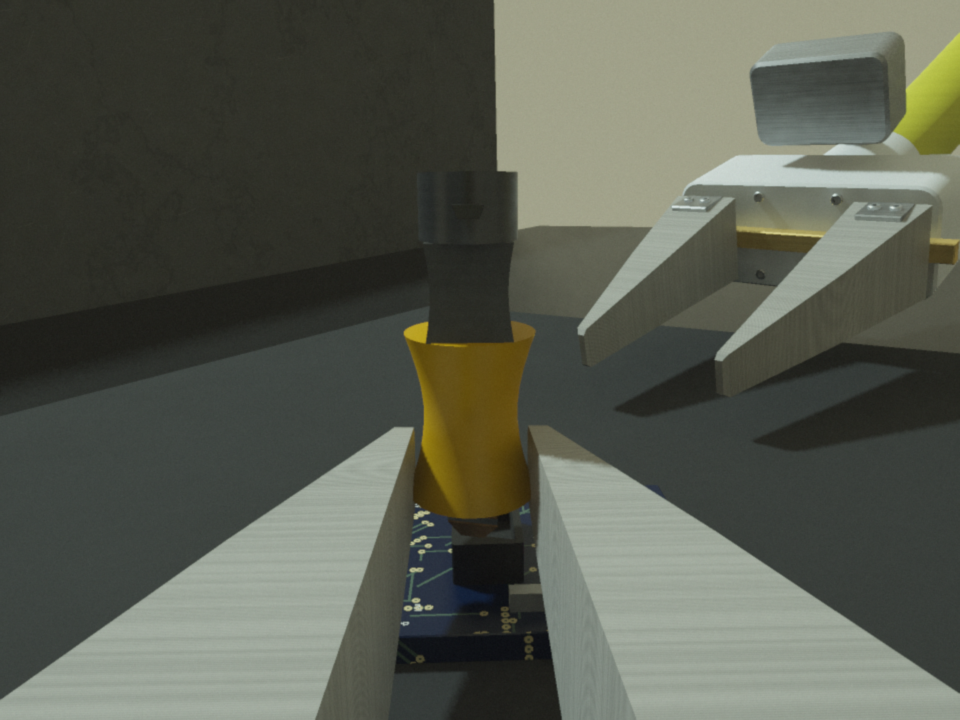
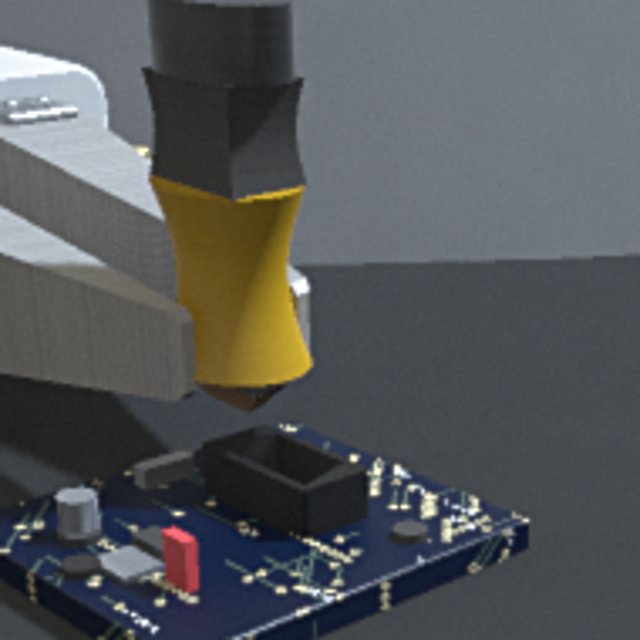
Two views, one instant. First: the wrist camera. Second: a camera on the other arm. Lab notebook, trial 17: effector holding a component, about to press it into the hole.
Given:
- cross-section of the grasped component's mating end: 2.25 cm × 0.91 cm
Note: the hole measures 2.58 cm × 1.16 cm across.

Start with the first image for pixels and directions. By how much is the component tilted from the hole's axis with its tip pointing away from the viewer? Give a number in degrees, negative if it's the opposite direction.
-1

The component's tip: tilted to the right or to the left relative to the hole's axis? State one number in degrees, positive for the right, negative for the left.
-1

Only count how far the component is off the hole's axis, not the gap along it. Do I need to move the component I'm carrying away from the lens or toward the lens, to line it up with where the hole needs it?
I need to move it away from the lens.

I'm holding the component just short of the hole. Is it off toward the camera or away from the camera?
It's off toward the camera.
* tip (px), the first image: (472, 525)
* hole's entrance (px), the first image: (485, 513)
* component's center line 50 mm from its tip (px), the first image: (468, 274)
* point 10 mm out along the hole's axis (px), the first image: (484, 470)
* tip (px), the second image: (239, 402)
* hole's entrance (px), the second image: (283, 455)
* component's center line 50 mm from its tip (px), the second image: (223, 114)
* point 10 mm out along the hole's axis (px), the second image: (281, 401)
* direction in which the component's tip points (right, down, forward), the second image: [-0.03, 0.88, 0.48]
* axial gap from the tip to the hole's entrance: 4.8 mm
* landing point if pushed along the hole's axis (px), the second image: (240, 427)
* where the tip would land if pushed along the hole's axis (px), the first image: (473, 548)

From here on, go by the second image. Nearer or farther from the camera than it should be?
farther

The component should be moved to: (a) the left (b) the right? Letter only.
b

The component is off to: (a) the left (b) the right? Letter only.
a
